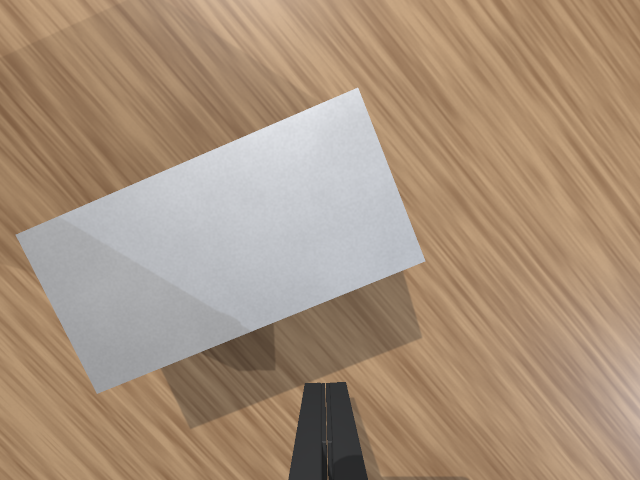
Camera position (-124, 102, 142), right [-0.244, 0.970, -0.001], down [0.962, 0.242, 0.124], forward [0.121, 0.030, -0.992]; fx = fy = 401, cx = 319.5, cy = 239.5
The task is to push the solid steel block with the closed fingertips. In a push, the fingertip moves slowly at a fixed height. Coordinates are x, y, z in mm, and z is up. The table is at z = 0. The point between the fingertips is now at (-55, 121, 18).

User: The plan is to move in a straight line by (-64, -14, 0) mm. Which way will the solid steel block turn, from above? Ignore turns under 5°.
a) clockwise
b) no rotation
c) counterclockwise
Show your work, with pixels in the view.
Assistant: The push goes from (326, 407) to (332, 210).
In the view, it goes mostly up.
The center of mass is at (238, 237).
The push's line passes right of the center of mass.
Pushing up, right of the center of mass, turns it counterclockwise.
Answer: c
